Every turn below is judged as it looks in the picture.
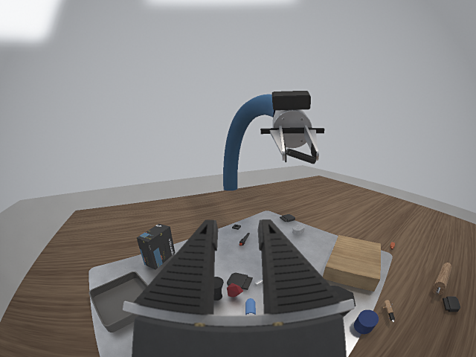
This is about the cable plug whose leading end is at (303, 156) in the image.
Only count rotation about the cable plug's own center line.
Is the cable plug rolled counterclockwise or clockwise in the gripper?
Clockwise
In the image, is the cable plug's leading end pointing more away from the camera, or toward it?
Toward
